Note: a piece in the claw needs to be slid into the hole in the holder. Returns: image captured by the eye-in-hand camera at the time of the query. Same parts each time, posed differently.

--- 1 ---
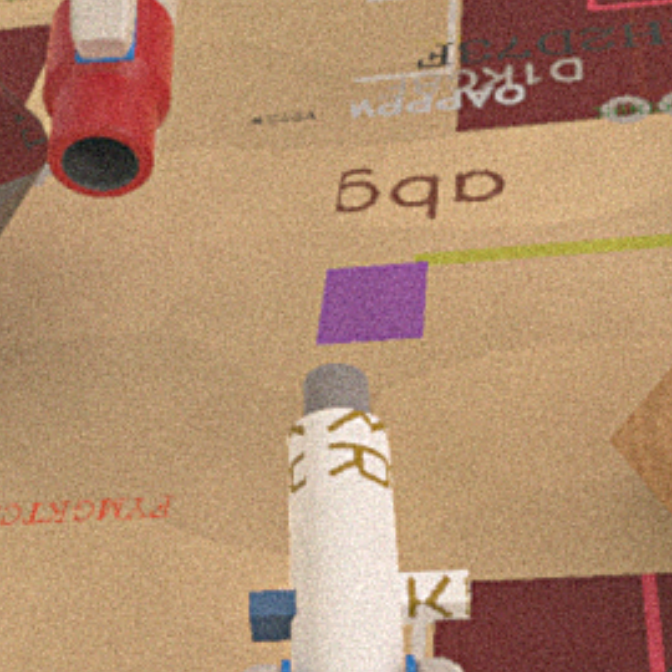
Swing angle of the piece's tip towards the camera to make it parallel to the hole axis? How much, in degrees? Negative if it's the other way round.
0
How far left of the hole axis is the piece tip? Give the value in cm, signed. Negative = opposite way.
-2.67
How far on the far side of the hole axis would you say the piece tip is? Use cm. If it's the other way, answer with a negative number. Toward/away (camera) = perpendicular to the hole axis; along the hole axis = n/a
1.64
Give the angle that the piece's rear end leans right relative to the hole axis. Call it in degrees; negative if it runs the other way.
0
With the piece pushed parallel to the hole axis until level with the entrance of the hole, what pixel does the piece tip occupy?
[330, 265]

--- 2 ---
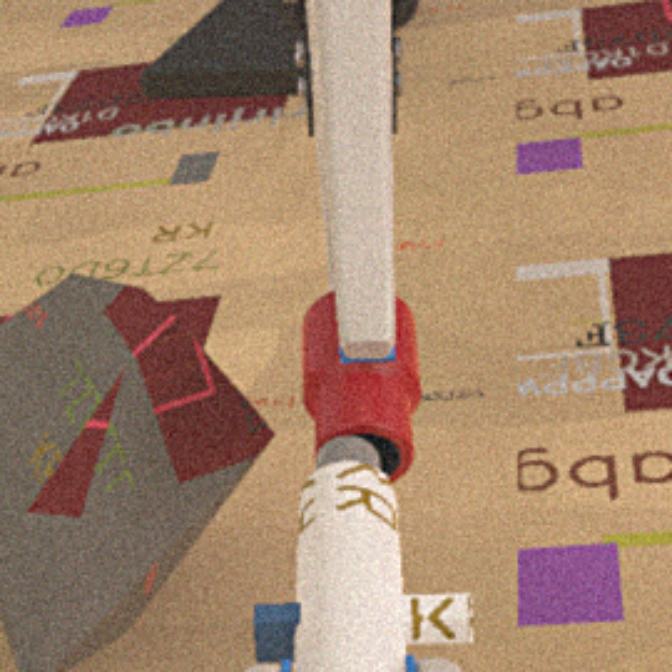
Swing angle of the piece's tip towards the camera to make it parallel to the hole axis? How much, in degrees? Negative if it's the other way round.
11
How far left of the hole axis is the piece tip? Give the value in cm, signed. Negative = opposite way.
0.20
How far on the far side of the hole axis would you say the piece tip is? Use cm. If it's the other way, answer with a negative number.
-0.27
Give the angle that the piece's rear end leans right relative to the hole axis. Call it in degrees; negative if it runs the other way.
-1
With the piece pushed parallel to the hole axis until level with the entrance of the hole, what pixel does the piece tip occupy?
[346, 443]

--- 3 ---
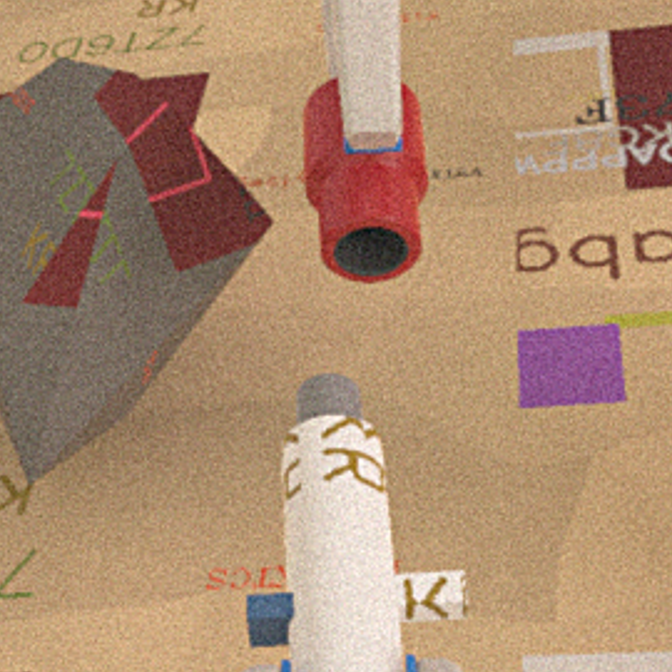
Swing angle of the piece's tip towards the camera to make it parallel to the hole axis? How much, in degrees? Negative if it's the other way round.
3
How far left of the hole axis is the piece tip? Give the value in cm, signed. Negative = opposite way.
0.58
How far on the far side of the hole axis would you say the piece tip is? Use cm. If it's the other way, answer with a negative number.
0.80
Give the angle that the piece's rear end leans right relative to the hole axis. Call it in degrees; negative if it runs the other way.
1
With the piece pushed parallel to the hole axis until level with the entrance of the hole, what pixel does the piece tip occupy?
[324, 299]

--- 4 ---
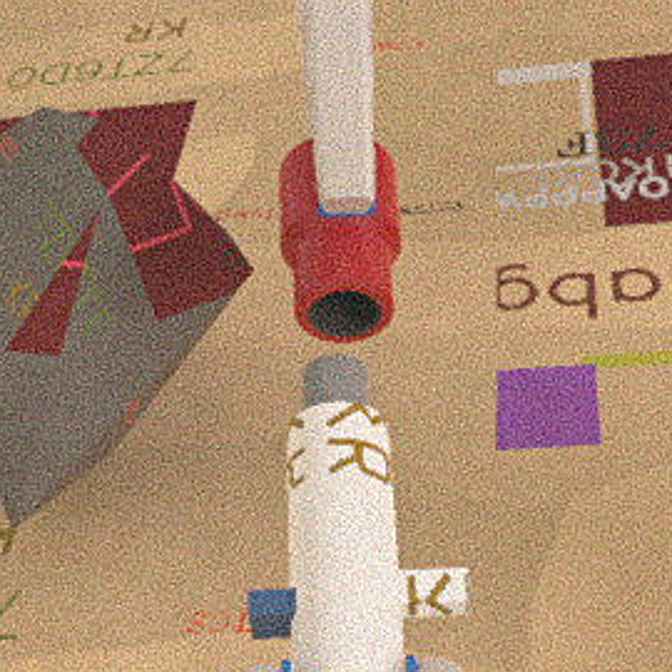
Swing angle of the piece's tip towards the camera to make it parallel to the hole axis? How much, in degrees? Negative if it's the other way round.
-2
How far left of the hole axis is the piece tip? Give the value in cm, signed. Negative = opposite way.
0.14
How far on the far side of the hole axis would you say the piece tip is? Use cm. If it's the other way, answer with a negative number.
-0.34
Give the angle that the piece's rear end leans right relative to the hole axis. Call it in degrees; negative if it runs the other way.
0
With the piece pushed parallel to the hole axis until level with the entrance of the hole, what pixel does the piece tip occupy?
[331, 296]

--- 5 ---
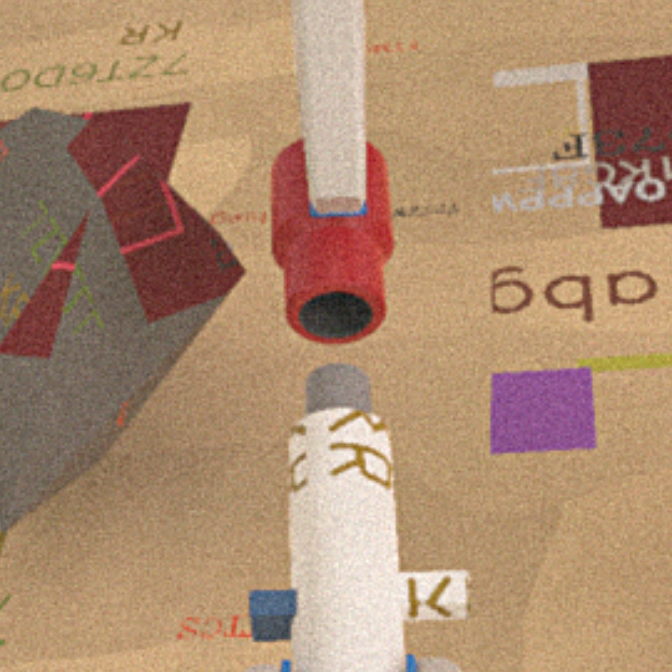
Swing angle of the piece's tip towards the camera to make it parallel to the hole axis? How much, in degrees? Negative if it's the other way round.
0
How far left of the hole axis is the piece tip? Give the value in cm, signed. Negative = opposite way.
0.02
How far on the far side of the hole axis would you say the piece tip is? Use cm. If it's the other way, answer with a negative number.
0.01
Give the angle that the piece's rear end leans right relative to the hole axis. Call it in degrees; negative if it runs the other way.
0
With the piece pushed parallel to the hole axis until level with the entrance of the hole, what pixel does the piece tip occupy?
[334, 316]

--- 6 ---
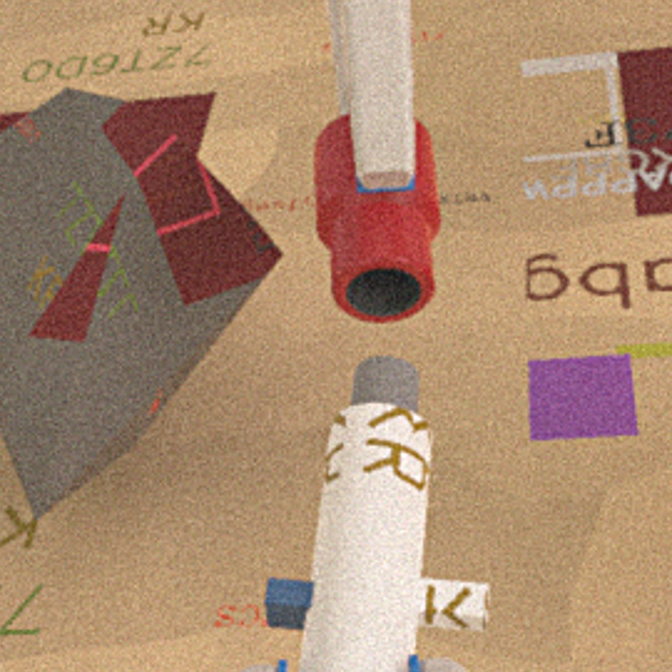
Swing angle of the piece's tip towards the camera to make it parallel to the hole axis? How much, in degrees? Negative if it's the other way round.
-2
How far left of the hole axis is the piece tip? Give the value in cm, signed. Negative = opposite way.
0.03
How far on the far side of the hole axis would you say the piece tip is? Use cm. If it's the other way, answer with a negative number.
0.29
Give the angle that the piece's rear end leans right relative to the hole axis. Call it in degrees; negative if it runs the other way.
-8
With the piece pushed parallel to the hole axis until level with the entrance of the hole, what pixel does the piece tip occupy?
[382, 309]
